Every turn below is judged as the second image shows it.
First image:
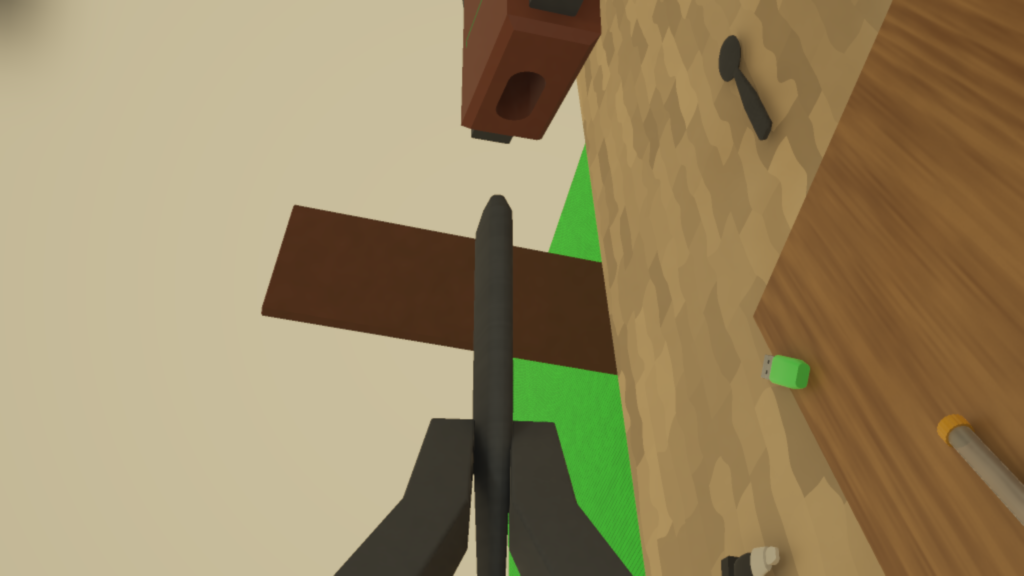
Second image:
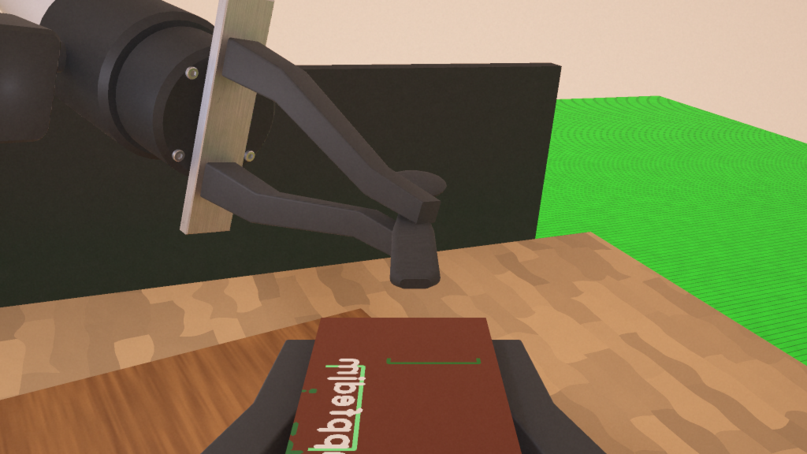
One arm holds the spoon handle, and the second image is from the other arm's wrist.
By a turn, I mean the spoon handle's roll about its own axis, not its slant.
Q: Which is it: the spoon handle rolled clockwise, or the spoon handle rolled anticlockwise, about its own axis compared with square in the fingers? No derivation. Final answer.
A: Anticlockwise
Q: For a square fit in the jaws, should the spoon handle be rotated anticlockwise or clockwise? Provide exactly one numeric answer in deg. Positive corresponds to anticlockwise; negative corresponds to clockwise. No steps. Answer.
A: -16
